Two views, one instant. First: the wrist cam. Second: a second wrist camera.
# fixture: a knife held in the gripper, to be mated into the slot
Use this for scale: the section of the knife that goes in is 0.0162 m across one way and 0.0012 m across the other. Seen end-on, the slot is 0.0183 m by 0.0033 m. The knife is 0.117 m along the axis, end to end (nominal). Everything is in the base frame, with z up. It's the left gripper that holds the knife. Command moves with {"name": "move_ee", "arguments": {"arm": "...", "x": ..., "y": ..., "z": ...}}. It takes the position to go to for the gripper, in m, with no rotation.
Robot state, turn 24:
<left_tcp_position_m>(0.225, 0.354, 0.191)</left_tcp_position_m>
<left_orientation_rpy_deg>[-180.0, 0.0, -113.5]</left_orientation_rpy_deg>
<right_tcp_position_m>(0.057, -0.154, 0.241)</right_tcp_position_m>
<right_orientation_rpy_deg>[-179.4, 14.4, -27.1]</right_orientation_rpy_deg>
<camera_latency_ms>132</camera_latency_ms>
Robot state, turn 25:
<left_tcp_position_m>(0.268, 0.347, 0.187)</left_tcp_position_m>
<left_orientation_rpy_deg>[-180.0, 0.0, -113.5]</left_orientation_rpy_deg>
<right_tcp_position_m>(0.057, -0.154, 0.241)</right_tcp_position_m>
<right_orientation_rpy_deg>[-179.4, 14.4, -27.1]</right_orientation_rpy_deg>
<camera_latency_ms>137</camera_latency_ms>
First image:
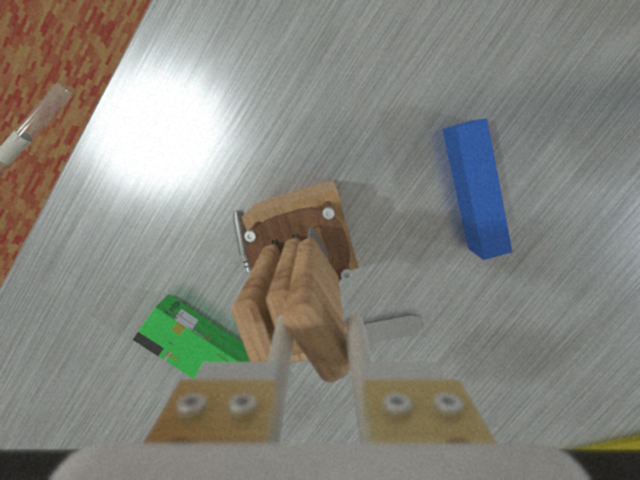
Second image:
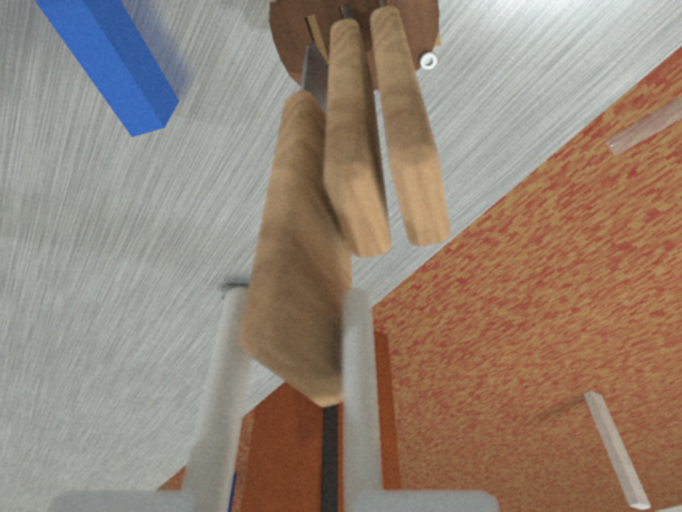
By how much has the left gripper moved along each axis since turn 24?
(0.043, -0.007, -0.004)
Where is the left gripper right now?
(0.268, 0.347, 0.187)
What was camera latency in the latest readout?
137 ms
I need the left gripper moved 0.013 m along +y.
{"name": "move_ee", "arguments": {"arm": "left", "x": 0.268, "y": 0.360, "z": 0.187}}
